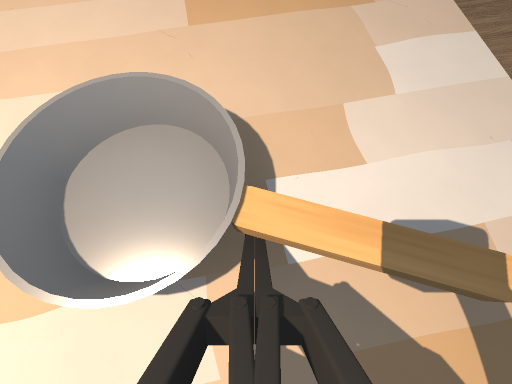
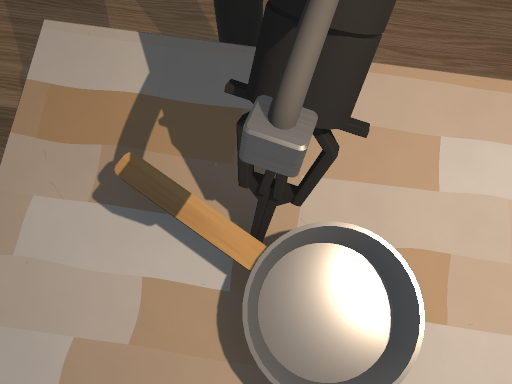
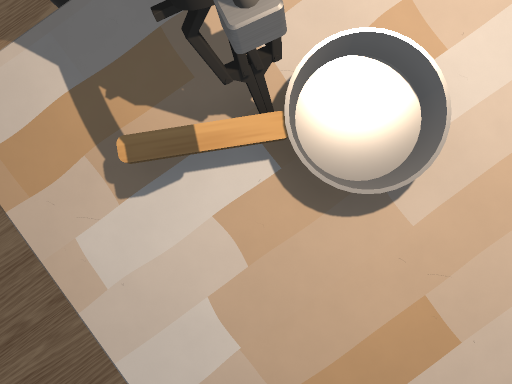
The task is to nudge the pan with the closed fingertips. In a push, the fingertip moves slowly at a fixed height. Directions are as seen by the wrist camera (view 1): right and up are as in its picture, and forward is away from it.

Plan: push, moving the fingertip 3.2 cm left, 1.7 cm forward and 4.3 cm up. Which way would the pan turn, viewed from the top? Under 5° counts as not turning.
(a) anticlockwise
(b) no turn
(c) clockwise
a

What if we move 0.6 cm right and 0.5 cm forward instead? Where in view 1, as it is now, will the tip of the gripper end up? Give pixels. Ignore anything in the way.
(264, 240)

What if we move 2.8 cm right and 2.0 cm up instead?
(303, 207)
